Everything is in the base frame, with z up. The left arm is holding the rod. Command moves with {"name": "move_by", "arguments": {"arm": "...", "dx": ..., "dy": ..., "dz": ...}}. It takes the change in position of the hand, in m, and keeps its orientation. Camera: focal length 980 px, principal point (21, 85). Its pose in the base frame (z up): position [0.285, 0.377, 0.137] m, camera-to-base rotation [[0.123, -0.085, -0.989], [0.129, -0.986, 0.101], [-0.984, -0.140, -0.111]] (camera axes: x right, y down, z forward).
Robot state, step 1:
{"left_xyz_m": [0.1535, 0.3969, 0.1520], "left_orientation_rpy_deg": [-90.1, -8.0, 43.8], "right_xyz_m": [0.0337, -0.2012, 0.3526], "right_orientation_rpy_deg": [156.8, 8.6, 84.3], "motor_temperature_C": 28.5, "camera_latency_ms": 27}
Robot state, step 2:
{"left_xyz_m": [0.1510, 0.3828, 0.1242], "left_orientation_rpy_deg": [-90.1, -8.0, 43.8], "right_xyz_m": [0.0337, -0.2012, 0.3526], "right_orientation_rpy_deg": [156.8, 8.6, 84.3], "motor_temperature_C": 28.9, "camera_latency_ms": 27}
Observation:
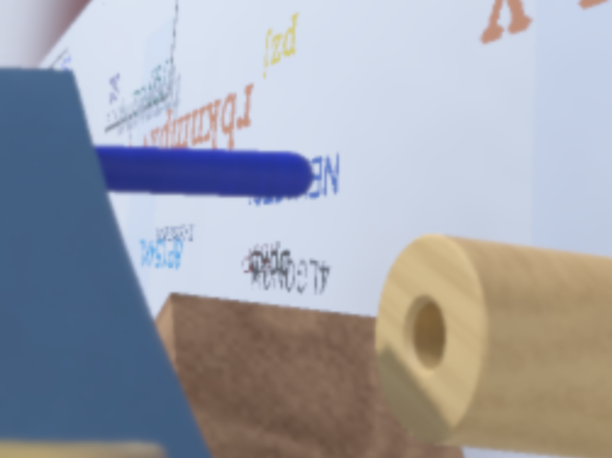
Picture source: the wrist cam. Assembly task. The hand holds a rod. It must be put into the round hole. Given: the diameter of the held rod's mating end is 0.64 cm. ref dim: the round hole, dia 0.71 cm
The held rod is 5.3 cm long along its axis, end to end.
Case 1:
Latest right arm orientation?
[156.8, 8.6, 84.3]

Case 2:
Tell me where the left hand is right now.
[0.1510, 0.3828, 0.1242]
